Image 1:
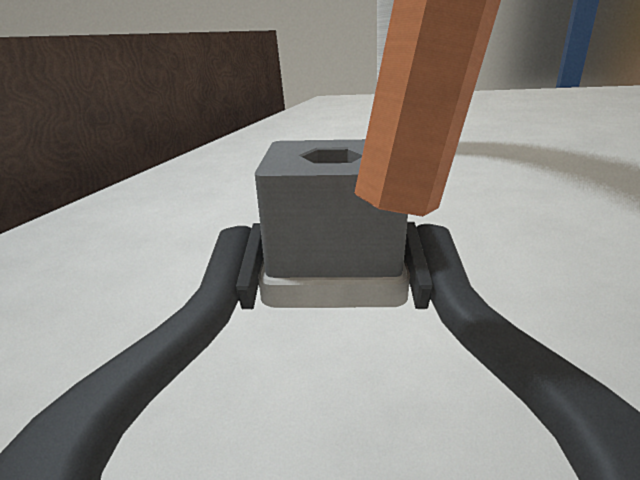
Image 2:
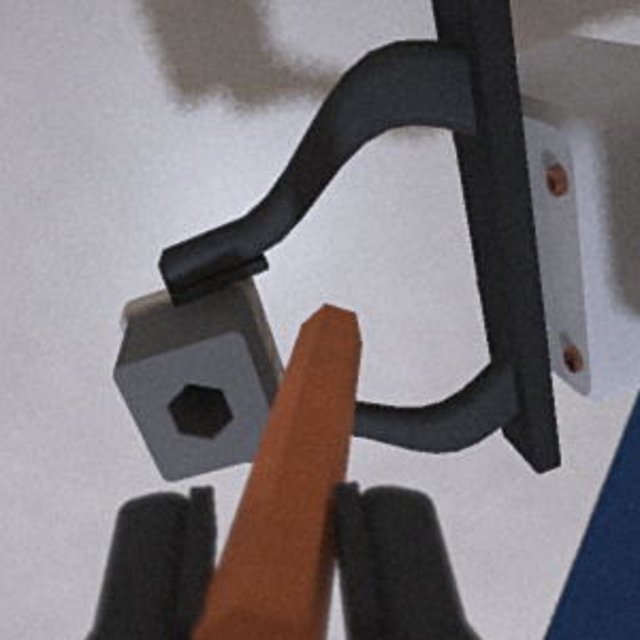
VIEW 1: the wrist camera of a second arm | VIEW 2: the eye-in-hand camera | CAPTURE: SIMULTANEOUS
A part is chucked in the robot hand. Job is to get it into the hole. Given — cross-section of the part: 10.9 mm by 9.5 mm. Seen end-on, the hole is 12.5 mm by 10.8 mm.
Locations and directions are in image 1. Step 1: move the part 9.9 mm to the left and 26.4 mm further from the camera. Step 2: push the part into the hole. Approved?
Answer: No. Tilt the part's back end 10.1° to the left and 6.4° nearer to the camera, pivoting on its tip. Twist it 2.9° anticlockwise, as seen from its back end. Then make that move, and slide it straight in.
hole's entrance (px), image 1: (332,154)
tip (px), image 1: (396,202)
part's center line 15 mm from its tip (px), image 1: (428,75)
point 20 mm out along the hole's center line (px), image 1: (331,36)
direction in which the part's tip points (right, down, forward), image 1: [-0.16, 0.91, 0.39]
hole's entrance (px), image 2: (200,412)
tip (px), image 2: (332,333)
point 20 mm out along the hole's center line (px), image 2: (193,476)
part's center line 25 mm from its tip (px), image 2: (319,387)
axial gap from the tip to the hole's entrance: 1.1 mm
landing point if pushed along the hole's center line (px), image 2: (331,331)
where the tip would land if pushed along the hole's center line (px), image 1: (395,210)
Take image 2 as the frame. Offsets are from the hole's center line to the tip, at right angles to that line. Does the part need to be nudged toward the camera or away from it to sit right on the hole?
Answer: Away from it
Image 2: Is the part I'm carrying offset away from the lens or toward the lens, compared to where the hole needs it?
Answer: It's offset toward the lens.
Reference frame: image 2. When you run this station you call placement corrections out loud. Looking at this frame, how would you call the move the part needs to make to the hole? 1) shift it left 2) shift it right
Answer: 1
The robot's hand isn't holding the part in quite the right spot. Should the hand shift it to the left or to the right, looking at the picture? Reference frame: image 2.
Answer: It should shift it to the left.
